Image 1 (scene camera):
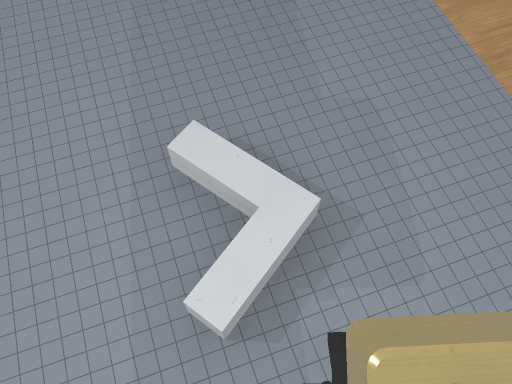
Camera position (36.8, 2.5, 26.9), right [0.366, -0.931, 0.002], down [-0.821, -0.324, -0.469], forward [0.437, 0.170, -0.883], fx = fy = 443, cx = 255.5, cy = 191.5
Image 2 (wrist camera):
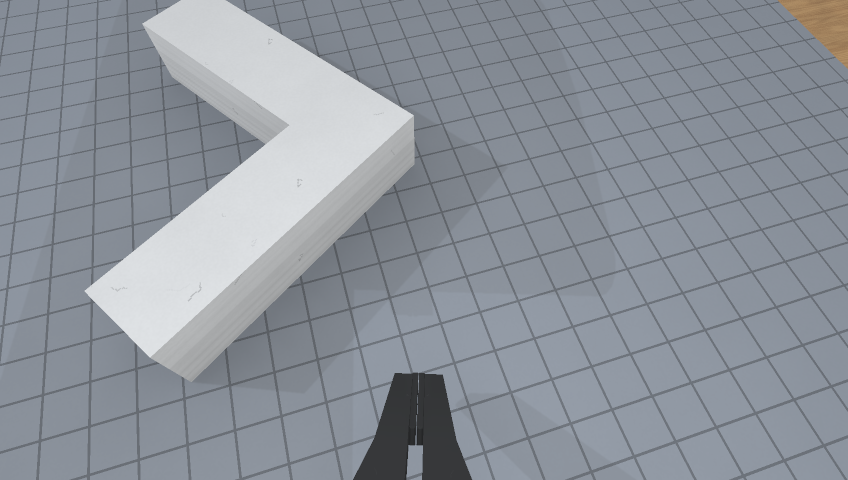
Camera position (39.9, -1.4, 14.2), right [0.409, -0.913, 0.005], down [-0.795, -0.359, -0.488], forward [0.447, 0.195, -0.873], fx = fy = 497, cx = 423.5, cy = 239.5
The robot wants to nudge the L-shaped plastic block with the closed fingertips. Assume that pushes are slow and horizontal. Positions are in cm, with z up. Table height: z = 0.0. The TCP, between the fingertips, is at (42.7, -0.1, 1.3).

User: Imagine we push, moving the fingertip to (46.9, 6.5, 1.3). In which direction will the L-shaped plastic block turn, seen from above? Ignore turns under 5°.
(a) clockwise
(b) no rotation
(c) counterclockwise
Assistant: b

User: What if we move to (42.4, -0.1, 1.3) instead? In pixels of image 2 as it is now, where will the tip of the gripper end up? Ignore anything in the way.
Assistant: (414, 389)

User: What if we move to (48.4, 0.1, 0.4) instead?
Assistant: (484, 223)

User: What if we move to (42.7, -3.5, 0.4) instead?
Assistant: (539, 443)
